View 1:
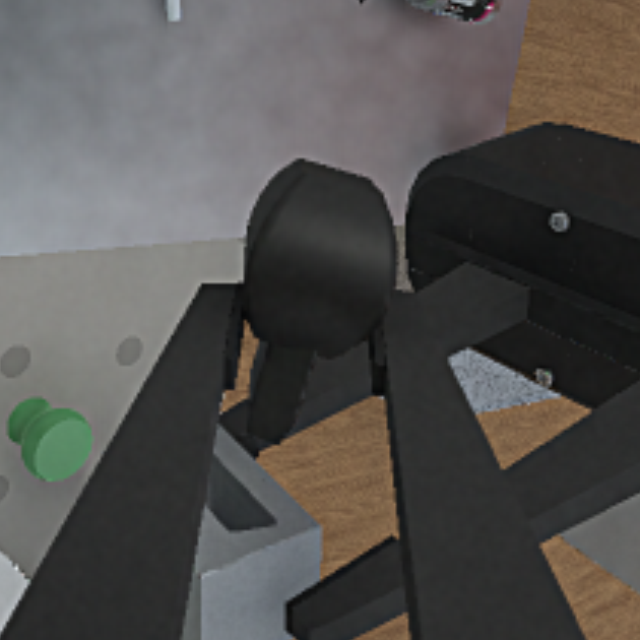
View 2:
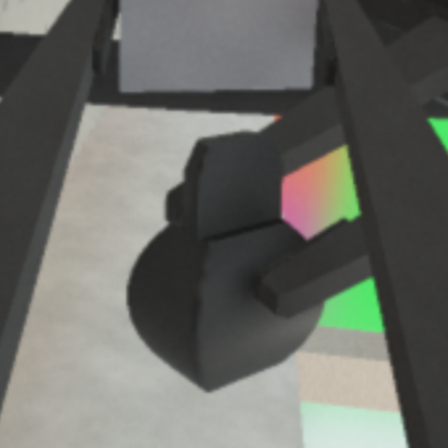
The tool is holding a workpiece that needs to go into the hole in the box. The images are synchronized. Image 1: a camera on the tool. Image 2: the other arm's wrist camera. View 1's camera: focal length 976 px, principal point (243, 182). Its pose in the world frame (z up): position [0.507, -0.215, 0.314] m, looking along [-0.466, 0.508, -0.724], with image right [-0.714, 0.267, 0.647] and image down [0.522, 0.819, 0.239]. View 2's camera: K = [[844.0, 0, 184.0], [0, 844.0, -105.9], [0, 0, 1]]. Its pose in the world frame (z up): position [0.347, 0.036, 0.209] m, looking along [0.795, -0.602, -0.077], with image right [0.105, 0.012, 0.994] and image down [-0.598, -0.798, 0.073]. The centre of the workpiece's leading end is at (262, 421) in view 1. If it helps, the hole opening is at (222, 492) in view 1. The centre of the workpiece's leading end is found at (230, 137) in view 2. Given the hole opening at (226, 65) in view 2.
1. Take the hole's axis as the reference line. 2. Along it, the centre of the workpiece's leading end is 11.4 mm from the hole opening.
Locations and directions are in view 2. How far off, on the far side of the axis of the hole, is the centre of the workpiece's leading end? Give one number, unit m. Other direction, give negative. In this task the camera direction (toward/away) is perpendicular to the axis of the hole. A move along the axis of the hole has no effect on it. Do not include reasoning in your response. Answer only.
-0.007

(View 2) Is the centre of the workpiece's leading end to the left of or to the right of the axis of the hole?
Right

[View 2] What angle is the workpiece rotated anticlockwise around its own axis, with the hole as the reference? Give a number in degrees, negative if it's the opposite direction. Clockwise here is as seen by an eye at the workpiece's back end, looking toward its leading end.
-34

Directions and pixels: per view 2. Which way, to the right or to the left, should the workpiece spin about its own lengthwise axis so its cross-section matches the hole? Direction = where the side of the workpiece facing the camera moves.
Left

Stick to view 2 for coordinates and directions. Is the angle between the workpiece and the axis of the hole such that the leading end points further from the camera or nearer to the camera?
Further

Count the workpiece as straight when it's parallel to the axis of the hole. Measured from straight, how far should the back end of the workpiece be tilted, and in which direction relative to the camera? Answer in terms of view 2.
20°, away from the camera
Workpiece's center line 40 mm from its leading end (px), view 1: (333, 192)
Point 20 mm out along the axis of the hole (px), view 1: (222, 388)
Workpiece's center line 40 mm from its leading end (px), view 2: (226, 347)
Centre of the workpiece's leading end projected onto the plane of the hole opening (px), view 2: (232, 85)
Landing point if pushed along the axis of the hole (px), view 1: (262, 479)

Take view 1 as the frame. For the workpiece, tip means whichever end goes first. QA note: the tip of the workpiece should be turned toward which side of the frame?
Right

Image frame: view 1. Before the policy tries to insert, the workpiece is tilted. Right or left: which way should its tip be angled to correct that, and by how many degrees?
Right, 16 degrees

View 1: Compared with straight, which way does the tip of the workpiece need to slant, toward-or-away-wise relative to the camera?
Away from the camera
